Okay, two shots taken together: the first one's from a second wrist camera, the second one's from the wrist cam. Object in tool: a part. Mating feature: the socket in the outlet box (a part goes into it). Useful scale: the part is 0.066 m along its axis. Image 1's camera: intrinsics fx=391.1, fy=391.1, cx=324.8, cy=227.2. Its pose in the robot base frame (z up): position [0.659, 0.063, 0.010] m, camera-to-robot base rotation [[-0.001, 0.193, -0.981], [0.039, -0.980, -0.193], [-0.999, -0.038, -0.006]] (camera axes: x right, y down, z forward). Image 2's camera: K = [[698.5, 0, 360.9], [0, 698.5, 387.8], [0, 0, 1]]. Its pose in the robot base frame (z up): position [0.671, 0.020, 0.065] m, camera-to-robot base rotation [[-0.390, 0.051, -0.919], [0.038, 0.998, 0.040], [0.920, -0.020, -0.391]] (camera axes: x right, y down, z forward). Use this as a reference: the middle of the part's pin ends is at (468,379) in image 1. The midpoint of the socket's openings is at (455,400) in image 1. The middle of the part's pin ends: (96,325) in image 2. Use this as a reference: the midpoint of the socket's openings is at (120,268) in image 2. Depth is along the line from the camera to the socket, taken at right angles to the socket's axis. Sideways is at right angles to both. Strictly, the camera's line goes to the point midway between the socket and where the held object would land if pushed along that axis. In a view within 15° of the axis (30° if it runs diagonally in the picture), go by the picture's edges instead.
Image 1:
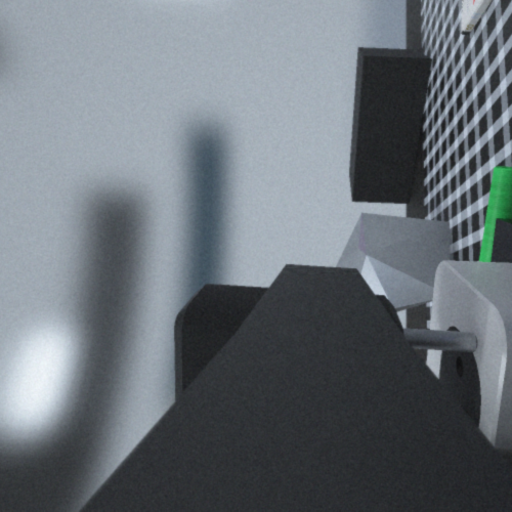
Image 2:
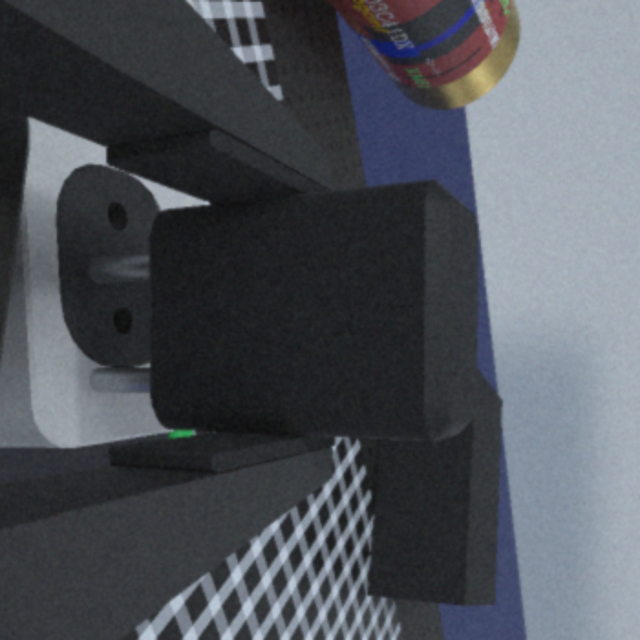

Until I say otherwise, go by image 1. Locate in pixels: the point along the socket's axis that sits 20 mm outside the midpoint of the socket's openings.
(378,397)
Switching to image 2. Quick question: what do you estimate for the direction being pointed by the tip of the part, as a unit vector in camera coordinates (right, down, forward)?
[-0.92, -0.01, 0.39]
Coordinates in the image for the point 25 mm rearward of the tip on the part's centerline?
(216,321)
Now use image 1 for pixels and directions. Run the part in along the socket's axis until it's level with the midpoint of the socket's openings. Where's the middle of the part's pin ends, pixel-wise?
(470,379)
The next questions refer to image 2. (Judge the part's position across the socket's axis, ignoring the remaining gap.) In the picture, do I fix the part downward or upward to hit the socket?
Fix it upward in the picture.
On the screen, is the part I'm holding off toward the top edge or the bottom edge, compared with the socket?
bottom
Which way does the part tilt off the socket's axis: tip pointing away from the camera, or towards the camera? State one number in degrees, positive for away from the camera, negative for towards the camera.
0
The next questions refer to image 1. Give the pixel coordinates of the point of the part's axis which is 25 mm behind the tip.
(362,372)
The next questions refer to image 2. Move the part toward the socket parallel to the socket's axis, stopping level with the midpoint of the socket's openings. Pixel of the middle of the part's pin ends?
(93,325)
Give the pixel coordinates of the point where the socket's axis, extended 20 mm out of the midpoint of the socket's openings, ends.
(211,258)
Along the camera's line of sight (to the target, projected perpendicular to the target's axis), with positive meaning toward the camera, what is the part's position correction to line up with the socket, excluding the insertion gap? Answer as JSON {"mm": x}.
{"mm": -8.7}
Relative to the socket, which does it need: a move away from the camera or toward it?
away
